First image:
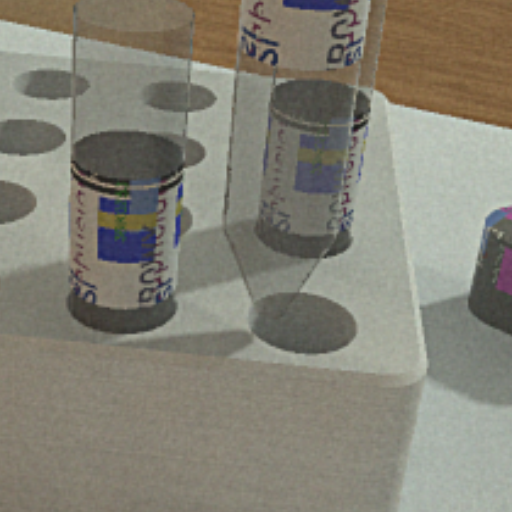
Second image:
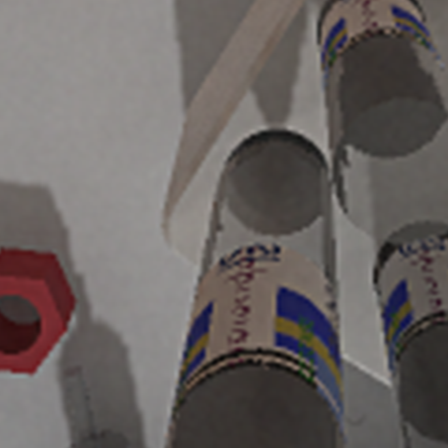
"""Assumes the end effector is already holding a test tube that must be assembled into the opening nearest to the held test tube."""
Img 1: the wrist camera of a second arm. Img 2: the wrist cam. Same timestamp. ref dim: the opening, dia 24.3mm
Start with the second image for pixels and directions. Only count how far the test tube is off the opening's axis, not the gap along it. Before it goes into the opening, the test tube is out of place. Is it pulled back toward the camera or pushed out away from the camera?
Pulled back
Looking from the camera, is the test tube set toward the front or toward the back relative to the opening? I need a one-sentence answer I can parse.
It is set toward the front.
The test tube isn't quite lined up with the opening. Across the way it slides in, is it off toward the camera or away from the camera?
toward
